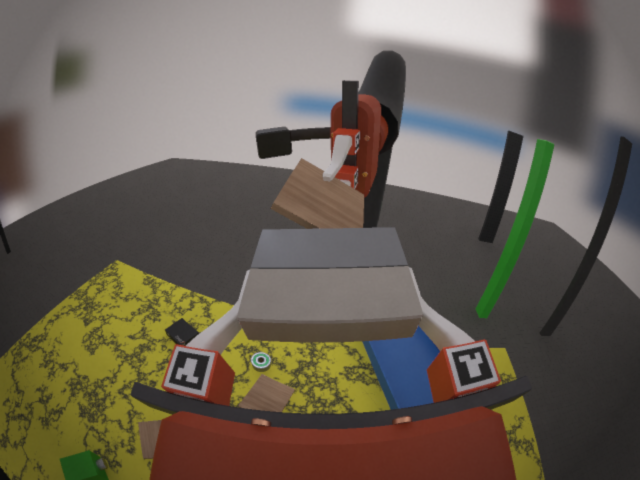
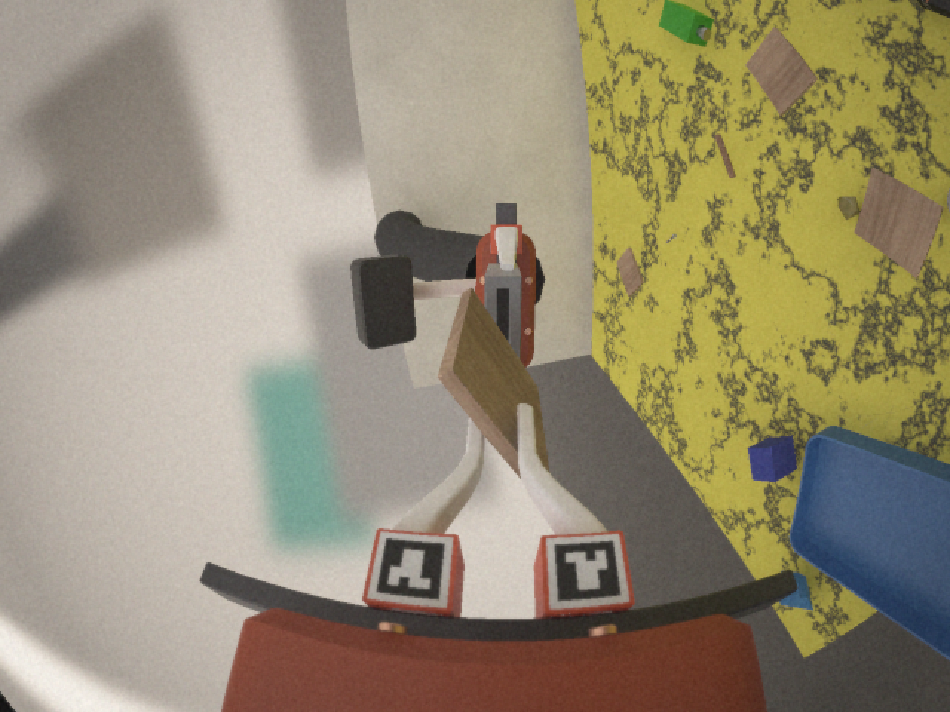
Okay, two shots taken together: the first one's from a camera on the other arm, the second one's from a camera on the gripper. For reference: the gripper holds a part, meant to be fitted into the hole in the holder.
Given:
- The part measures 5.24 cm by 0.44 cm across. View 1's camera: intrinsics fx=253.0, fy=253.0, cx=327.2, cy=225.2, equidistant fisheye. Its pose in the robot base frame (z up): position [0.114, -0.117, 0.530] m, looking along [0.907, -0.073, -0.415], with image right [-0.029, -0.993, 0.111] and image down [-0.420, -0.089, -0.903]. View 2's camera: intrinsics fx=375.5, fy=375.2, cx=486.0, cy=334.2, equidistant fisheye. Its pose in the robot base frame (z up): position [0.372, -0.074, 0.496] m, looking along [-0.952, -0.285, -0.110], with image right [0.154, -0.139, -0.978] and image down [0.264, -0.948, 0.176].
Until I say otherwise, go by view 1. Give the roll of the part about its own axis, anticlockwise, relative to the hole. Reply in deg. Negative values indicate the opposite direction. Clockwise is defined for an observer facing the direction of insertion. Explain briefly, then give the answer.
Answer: Across its leading end, its midline runs from x=271, y=205 to x=359, y=253
Matched to the hole, that would run from x=268, y=227 to x=368, y=234
So it's rolled about 31° anticlockwise
Final answer: 31
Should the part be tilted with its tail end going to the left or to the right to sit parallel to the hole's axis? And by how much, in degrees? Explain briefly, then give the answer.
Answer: Leading end at x=317, y=230
50 mm back along its center line: x=329, y=186
If it were straight, that would be at x=319, y=185
The difference has a component of 10.5 px to the right
At about 1.49 px/mm, that's 10.5 / 1.49 = 7.0 mm
Its tail end leans asin(7.0 / 50) = 8° that way, so its leading end points to the left
Final answer: Left, 8°
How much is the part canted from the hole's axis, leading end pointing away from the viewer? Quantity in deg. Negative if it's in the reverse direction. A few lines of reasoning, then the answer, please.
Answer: Leading end at x=317, y=230
50 mm back along its center line: x=329, y=186
If it were straight, that would be at x=319, y=185
The difference has a component of 0.3 px toward the viewer
At about 1.32 px/mm, that's 0.3 / 1.32 = 0.2 mm
Its tail end leans asin(0.2 / 50) = 0° that way
Final answer: 0
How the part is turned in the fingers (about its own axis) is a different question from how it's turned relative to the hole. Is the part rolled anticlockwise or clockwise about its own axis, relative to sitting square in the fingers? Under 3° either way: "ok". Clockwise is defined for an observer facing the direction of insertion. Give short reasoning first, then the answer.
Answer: Across its leading end, its midline runs from x=271, y=205 to x=359, y=253
Square in the fingers, that would run from x=268, y=227 to x=368, y=234
So it's rolled about 31° anticlockwise
Final answer: Anticlockwise
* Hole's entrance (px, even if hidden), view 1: x=328, y=240
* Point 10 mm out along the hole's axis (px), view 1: x=328, y=228
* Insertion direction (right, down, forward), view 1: [0.01, 0.59, -0.81]
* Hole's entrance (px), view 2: x=503, y=349
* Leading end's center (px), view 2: x=502, y=342
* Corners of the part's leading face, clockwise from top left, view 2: x=462, y=292, x=471, y=286, x=537, y=386, x=528, y=390
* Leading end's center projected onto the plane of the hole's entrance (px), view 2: x=502, y=336
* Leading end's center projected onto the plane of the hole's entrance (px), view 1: x=316, y=240
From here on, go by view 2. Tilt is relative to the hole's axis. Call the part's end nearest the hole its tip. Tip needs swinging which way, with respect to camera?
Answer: Away from the camera.
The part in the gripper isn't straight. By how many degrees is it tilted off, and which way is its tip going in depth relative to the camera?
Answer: 8°, tip toward the camera
